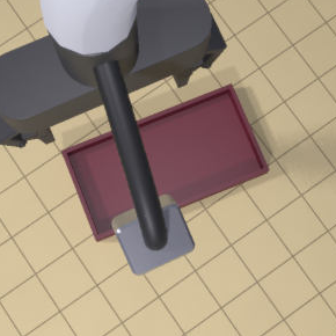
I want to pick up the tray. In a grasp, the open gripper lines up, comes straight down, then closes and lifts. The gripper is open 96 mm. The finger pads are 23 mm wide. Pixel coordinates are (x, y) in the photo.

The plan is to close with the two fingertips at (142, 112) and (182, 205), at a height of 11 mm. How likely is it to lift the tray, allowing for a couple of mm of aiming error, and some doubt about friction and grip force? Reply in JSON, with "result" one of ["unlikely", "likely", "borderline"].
{"result": "borderline"}
